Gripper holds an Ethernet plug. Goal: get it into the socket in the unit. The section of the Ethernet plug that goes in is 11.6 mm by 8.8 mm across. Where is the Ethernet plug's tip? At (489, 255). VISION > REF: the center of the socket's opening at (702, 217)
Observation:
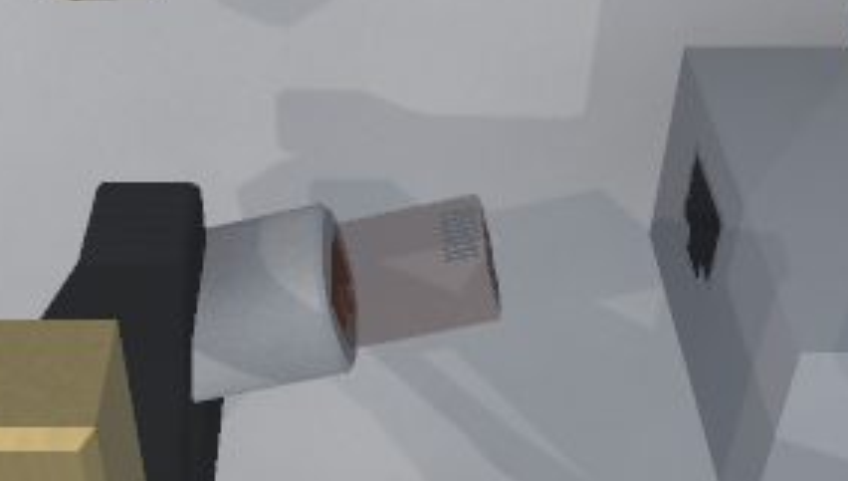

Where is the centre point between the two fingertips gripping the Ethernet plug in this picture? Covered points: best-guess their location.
(165, 301)
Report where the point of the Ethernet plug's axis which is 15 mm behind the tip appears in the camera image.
(340, 286)
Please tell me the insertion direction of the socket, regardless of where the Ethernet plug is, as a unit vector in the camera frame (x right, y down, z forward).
[1.00, 0.00, 0.00]
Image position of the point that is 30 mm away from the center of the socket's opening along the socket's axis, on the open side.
(400, 217)
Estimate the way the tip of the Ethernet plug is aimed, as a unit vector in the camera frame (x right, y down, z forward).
[0.97, -0.19, -0.18]
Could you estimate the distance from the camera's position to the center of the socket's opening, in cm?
13.3 cm
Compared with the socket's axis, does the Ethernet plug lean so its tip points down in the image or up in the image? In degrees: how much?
12 degrees up
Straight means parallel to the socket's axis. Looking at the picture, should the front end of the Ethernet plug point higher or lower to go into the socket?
lower
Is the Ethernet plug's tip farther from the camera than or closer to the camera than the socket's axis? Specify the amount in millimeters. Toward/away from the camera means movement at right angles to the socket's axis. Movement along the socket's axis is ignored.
4 mm closer
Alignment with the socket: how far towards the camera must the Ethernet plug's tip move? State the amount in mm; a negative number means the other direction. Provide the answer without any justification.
-4
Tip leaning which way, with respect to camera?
Toward the camera.
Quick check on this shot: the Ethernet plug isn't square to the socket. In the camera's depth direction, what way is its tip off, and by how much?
Toward the camera, 9°
